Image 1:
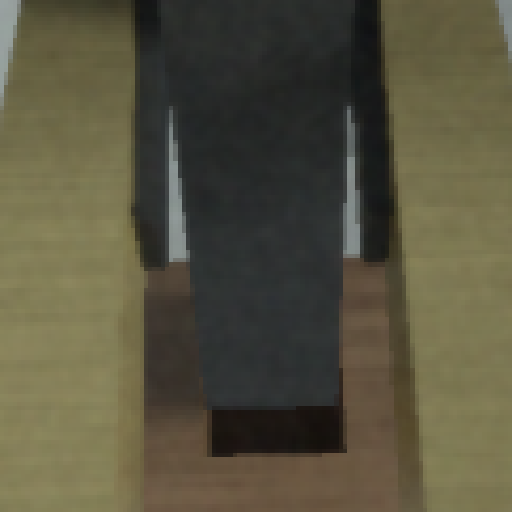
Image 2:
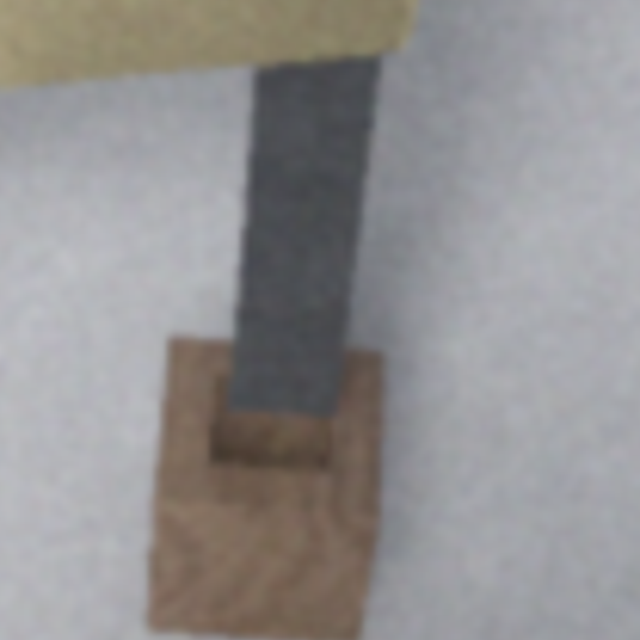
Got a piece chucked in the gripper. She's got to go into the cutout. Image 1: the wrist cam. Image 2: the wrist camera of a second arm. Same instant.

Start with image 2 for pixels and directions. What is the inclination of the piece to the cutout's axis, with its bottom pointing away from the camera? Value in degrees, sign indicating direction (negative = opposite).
+0.1
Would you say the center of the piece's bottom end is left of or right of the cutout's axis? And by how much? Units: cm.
0.08 cm right
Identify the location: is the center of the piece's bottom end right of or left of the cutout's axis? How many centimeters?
0.08 cm right
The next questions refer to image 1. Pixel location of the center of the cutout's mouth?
[271, 382]
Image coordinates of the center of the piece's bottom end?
[269, 343]
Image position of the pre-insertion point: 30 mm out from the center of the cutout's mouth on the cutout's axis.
[267, 257]
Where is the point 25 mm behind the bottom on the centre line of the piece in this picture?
[265, 233]
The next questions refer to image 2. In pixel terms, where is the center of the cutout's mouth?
[271, 423]
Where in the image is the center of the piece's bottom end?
[284, 374]
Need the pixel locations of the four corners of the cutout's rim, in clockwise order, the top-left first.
[214, 374], [333, 383], [329, 472], [207, 463]
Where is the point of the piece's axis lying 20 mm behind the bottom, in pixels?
[297, 247]
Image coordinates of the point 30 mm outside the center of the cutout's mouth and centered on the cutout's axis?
[291, 234]
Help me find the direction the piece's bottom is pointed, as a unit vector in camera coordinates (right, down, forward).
[0.00, 0.60, 0.80]
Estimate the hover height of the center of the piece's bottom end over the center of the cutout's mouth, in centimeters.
0.82
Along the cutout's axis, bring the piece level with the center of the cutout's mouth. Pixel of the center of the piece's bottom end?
[278, 423]
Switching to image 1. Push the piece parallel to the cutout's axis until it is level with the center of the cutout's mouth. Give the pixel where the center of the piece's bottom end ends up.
[270, 374]
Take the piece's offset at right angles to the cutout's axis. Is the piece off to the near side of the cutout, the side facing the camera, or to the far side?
far
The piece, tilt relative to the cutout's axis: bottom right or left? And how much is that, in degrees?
0.1° left
